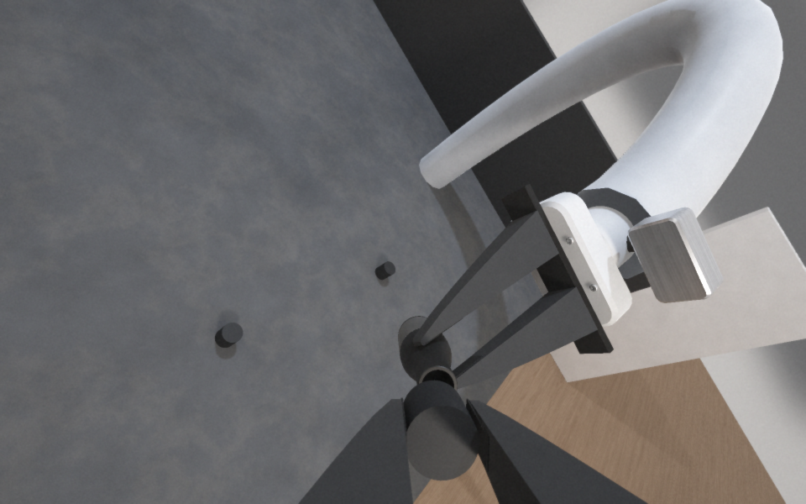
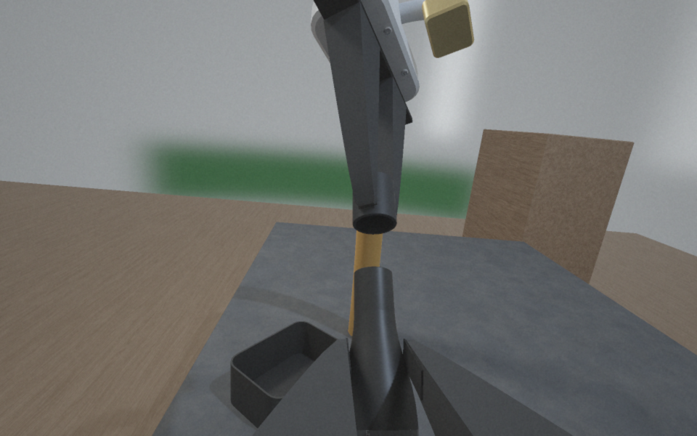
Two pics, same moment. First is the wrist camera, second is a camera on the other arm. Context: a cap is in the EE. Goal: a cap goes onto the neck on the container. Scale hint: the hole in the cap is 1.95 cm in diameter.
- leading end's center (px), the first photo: (433, 411)
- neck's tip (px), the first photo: (437, 386)
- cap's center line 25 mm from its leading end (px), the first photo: (442, 442)
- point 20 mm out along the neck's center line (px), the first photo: (444, 402)
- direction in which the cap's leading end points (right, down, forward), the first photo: [-0.03, 0.01, 1.00]
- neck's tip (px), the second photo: (372, 273)
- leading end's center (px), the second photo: (374, 224)
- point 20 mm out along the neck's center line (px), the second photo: (371, 234)
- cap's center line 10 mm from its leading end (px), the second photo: (374, 208)
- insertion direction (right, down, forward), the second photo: [0.00, 0.87, -0.49]
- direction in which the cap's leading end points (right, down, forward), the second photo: [0.00, 0.87, -0.49]
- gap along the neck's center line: 28.1 mm
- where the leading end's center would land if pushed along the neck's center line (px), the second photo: (376, 276)
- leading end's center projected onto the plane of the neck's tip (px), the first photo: (425, 386)

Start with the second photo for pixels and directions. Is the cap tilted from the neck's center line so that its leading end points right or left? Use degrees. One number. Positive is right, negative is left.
0

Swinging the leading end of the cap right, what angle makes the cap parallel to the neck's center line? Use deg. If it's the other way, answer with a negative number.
0

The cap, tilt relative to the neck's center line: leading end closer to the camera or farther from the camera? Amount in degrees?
0°

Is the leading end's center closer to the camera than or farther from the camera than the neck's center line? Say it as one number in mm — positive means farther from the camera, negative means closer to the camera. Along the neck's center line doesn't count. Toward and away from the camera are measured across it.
5.0

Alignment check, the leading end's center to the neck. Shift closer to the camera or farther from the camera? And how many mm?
closer, 5.0 mm
